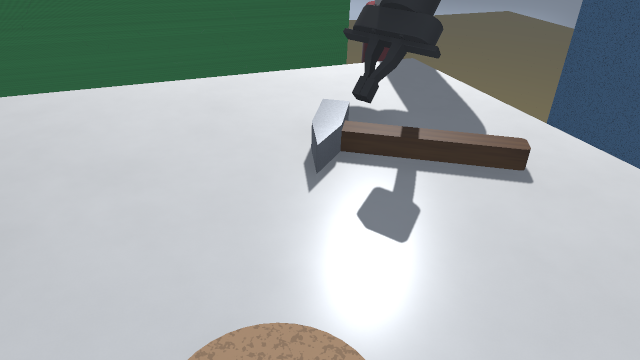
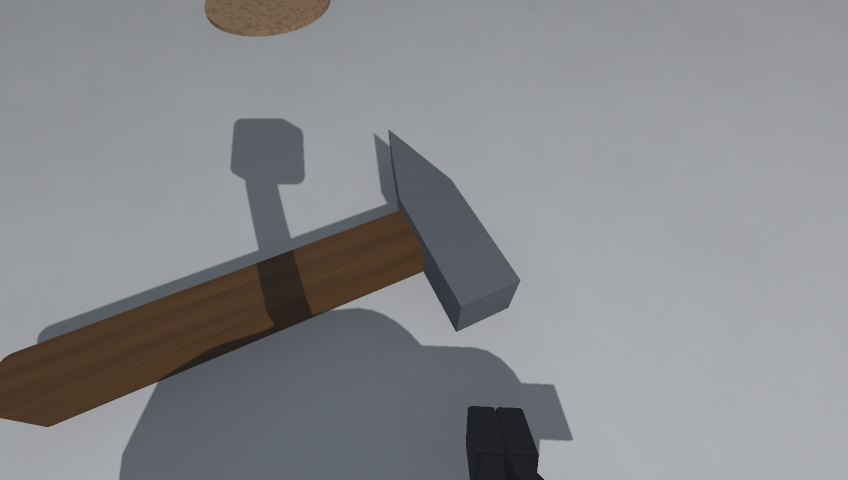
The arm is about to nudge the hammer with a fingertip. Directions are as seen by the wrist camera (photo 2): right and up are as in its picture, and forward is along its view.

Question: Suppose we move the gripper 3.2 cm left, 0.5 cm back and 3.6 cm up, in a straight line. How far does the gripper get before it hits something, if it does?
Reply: All the way

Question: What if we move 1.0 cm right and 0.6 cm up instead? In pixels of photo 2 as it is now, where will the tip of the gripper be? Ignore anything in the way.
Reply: (521, 408)

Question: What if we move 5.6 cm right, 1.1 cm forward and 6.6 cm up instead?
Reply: (638, 233)
